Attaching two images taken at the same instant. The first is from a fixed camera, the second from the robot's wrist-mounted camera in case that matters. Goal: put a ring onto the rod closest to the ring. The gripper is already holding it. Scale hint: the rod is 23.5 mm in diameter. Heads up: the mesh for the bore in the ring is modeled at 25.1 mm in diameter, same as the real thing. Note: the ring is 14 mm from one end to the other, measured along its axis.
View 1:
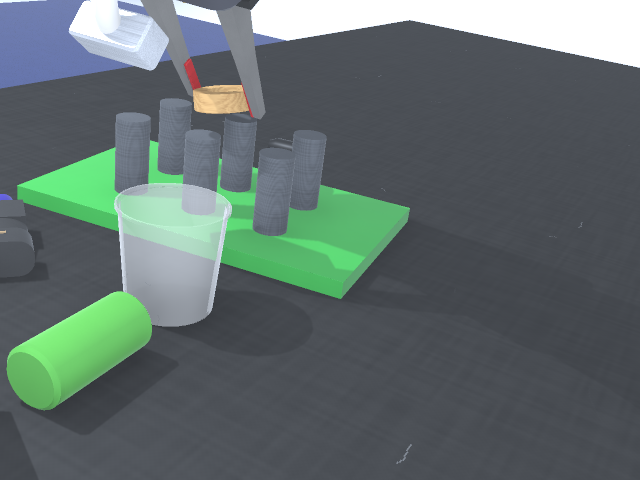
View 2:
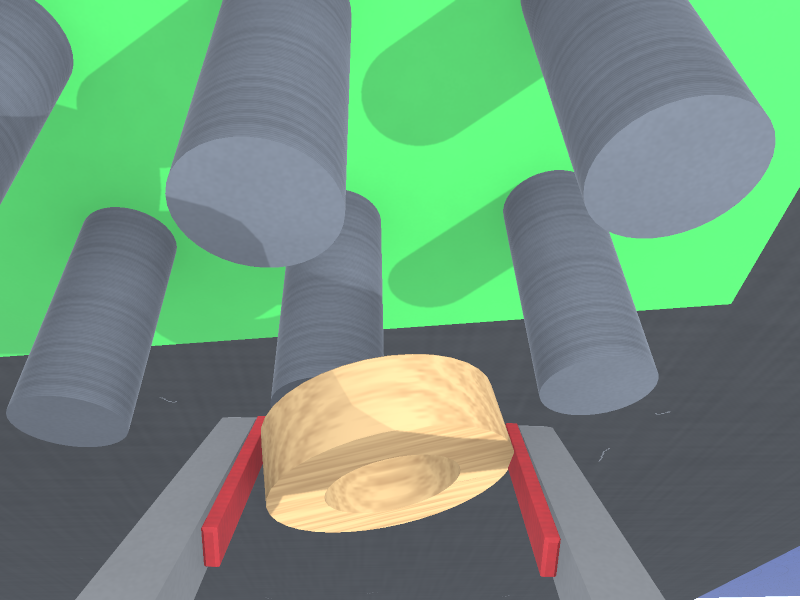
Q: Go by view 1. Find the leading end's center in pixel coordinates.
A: (225, 108)

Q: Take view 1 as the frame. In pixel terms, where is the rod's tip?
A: (241, 118)

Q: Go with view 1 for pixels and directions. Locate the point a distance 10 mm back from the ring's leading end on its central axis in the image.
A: (224, 94)

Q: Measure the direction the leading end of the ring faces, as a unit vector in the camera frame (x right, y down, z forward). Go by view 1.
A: [0.03, 0.94, 0.34]

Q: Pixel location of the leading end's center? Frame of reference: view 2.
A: (379, 419)

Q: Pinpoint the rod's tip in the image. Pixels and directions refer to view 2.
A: (328, 406)

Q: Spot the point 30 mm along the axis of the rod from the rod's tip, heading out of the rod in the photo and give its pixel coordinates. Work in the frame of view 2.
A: (321, 557)

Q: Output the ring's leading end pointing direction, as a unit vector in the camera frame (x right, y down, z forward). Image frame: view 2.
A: [-0.20, -0.78, 0.59]

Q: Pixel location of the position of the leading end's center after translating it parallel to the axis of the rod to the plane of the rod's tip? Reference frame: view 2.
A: (379, 392)

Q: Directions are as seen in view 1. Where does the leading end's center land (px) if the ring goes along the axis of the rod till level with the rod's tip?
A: (225, 116)

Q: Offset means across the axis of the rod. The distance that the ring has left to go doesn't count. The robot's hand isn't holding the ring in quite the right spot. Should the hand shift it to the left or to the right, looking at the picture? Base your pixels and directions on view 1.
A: It should shift it to the right.

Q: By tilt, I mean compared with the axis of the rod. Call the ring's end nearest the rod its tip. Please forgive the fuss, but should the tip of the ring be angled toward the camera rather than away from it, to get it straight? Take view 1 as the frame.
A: No

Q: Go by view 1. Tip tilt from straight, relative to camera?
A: 6° toward the camera.

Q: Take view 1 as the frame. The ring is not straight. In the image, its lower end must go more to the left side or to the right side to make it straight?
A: left

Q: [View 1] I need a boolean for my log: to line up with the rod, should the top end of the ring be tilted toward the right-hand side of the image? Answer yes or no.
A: yes

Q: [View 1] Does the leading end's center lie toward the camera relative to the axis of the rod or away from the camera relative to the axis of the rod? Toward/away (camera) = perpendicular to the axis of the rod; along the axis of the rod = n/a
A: Away

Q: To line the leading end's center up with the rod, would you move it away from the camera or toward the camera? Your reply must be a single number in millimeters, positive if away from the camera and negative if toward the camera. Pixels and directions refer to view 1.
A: -1

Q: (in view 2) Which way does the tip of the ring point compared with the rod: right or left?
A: Left
